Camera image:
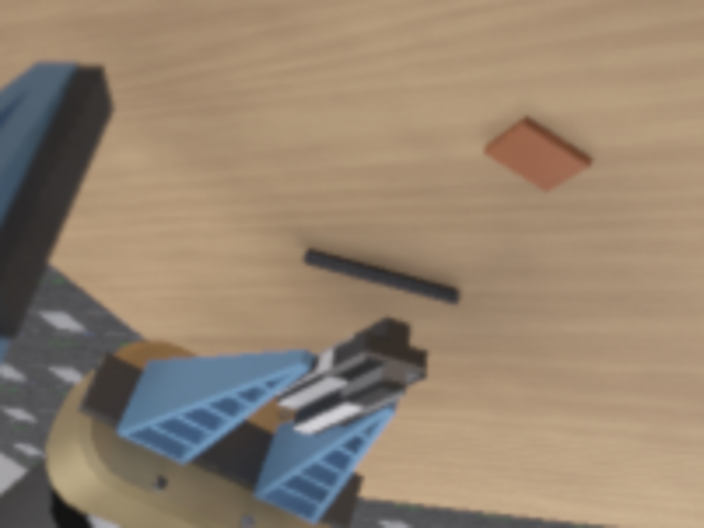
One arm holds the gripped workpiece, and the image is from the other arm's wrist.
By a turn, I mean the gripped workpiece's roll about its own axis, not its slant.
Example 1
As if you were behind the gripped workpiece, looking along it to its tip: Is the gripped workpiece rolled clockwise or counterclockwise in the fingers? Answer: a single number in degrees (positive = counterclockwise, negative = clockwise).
-12
